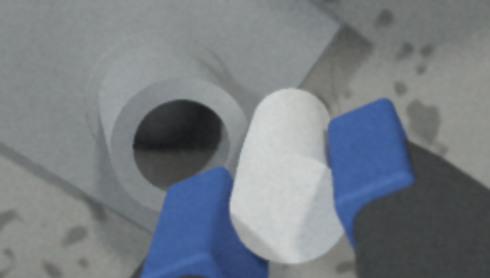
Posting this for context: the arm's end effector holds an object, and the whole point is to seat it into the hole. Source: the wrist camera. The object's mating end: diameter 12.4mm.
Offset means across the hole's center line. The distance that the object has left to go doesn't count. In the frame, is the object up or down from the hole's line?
It's up from the line in the frame.
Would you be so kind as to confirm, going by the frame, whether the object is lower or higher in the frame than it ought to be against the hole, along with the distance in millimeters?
Higher, 3 mm
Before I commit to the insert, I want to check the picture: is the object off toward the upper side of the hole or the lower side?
It's off toward the upper side in the picture.
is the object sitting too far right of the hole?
yes
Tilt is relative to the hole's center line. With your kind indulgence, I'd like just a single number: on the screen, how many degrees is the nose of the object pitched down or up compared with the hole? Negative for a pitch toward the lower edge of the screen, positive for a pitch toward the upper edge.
+5.6°
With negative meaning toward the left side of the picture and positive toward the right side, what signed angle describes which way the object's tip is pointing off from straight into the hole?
+13.5°
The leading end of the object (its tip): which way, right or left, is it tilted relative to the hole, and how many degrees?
Right, 13.5°
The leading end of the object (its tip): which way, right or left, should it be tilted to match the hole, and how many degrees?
Left, 13.5°
